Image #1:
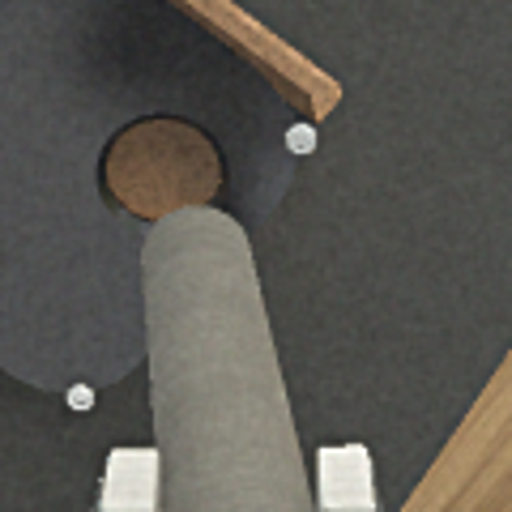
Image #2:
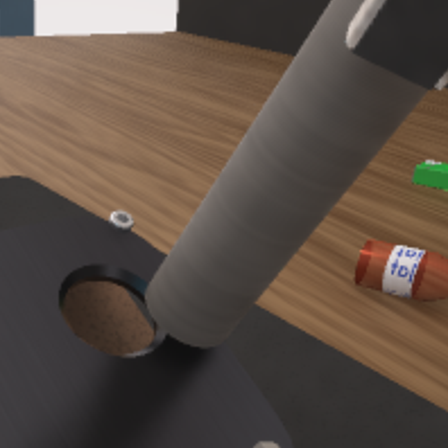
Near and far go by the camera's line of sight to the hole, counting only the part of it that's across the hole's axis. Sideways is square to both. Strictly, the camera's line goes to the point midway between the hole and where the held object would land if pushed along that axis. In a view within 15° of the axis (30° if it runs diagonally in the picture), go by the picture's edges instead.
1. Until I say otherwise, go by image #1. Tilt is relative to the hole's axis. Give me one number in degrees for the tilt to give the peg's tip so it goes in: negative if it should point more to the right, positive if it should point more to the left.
-5°
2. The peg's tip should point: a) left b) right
b
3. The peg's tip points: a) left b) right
a
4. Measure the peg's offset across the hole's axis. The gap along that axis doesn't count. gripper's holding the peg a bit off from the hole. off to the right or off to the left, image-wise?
to the right
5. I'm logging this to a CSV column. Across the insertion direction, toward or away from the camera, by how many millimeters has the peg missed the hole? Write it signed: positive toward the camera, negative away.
-15.1
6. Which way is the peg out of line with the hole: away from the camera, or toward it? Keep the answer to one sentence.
It is out of line away from the camera.
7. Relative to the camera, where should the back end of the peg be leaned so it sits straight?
Toward the camera
